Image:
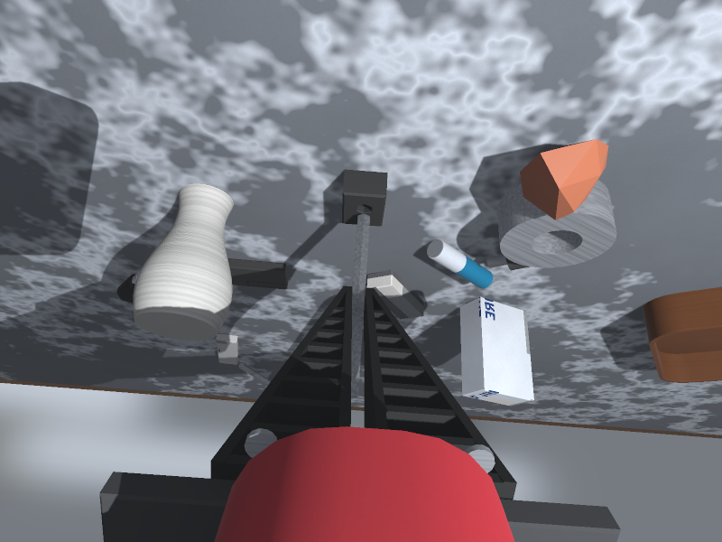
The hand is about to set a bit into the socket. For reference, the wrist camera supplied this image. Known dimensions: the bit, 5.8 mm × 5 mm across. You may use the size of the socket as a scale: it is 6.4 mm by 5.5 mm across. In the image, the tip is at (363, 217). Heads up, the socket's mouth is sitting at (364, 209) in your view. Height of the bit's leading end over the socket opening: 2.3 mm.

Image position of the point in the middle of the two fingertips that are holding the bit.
(358, 294)

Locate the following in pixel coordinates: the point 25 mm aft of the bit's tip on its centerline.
(360, 270)

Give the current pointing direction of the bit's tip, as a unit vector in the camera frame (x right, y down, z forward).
[0.07, -0.89, 0.45]

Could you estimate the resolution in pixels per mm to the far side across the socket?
1.3

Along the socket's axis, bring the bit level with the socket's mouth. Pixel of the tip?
(364, 212)

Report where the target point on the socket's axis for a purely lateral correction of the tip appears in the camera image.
(364, 213)

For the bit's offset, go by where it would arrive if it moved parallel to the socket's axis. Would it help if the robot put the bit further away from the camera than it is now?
No

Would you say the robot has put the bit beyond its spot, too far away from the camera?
Yes

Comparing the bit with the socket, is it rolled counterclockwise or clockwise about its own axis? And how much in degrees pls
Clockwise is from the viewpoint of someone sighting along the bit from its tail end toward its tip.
Unclear from this view: probably between 22° clockwise and 9° counterclockwise. I'd look again from closer, or from another side.
